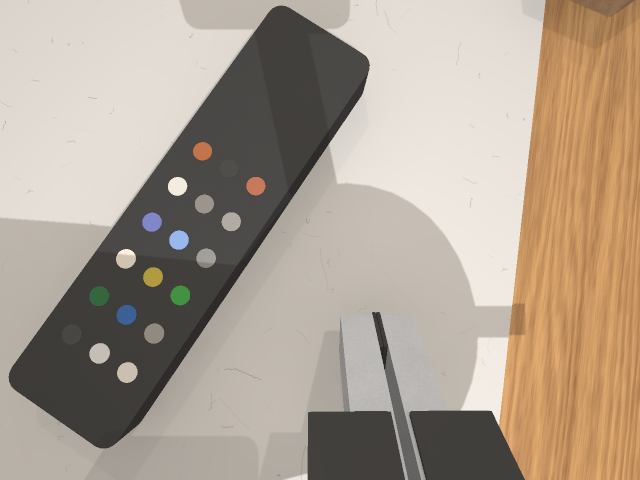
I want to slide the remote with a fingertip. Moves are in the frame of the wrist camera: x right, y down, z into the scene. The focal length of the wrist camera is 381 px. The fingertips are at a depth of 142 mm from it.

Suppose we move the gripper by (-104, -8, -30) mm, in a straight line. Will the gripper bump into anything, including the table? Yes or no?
No
